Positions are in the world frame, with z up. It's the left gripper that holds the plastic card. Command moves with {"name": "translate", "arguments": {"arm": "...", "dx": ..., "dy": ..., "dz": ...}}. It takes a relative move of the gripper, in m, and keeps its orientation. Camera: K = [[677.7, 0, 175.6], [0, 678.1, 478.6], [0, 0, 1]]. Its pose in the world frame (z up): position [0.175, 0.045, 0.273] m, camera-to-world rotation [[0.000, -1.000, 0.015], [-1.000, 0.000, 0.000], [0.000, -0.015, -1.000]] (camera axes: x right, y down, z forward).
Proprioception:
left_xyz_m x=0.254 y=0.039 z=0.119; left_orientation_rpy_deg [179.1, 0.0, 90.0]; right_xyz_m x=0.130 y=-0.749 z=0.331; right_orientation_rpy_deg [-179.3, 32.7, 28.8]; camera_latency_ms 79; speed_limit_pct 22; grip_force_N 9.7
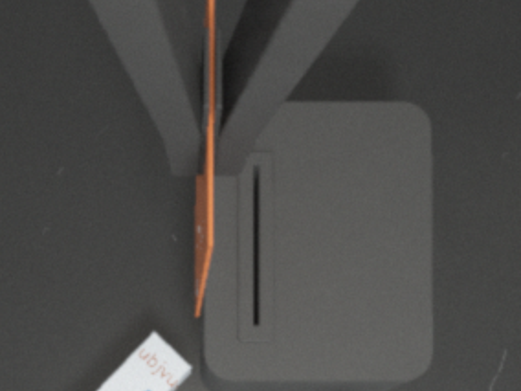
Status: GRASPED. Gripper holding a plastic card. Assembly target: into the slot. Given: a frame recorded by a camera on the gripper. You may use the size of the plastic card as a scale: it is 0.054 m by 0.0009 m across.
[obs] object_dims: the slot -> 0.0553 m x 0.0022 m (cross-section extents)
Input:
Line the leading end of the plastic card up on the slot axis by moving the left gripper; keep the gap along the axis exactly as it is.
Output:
{"name": "translate", "arguments": {"arm": "left", "dx": 0.000, "dy": -0.021, "dz": 0.000}}

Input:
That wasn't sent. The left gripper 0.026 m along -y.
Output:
{"name": "translate", "arguments": {"arm": "left", "dx": 0.000, "dy": -0.026, "dz": 0.000}}

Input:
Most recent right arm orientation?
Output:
[-179.3, 32.7, 28.8]
